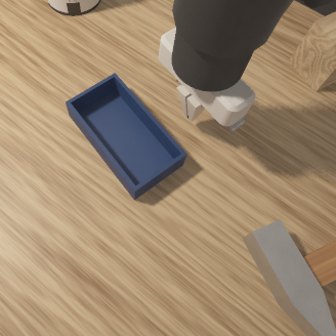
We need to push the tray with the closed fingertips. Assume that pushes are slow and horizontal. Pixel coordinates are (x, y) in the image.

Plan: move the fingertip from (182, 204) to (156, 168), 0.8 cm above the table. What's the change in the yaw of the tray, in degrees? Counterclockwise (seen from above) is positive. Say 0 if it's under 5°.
0
